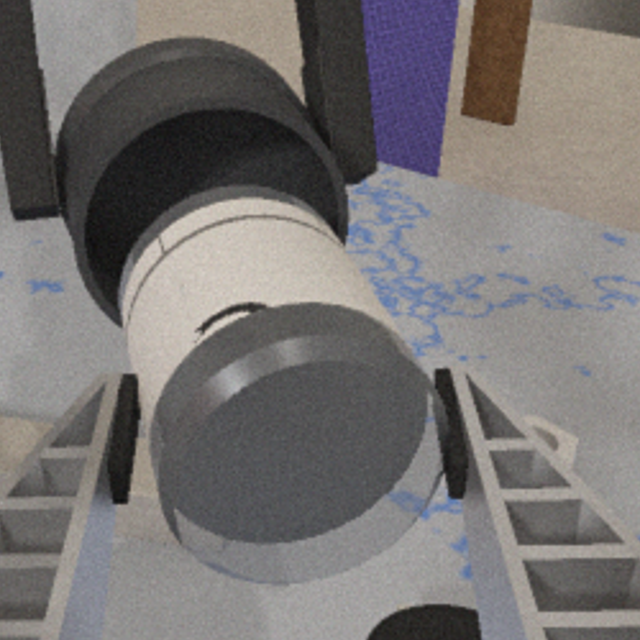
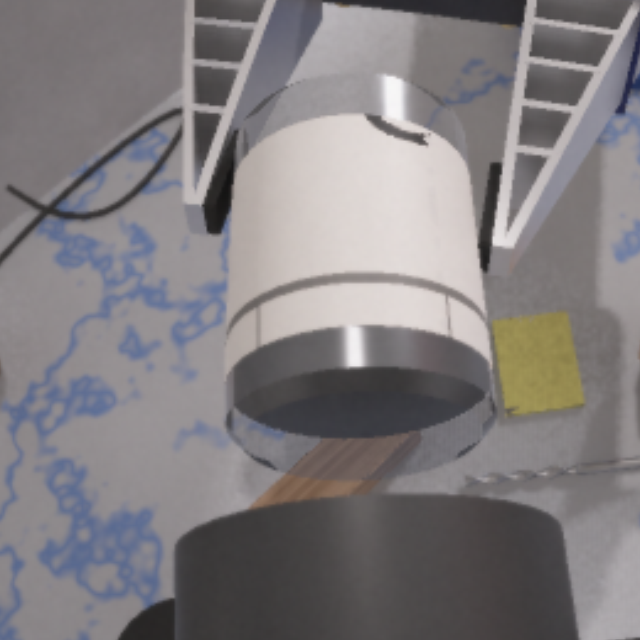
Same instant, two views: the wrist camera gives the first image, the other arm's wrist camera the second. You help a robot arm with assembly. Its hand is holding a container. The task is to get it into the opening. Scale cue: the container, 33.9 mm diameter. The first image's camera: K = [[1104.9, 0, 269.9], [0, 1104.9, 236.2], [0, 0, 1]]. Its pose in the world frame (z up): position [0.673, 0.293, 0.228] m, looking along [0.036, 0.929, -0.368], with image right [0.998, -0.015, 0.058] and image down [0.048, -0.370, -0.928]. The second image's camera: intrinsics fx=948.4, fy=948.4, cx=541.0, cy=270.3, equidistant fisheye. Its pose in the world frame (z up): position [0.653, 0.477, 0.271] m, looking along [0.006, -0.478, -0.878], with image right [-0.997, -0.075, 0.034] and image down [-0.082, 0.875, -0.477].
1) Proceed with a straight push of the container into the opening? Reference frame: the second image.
Yes. It's lined up and straight, so push it straight in.
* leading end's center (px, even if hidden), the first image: (232, 286)
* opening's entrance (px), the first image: (214, 231)
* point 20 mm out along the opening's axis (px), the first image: (238, 287)
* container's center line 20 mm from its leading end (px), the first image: (260, 354)
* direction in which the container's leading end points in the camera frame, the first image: [-0.22, -0.41, 0.88]
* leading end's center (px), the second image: (362, 441)
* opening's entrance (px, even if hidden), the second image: (369, 553)
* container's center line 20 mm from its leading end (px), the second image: (355, 299)
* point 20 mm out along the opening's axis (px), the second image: (358, 395)
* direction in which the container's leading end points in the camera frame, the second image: [0.13, 0.85, -0.51]
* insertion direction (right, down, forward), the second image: [0.13, 0.85, -0.50]
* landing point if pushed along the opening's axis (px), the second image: (370, 558)
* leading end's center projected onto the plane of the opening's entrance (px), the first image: (214, 244)
